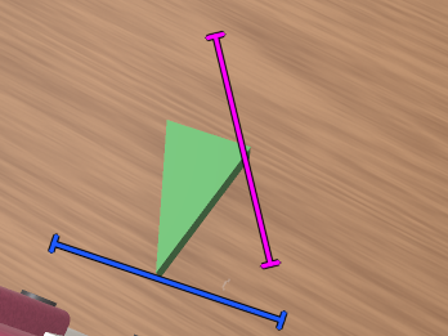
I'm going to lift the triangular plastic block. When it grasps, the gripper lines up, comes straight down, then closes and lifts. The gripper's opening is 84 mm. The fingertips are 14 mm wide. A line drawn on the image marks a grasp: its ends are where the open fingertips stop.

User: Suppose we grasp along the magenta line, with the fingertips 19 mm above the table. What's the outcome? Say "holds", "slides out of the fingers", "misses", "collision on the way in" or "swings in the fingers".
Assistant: misses
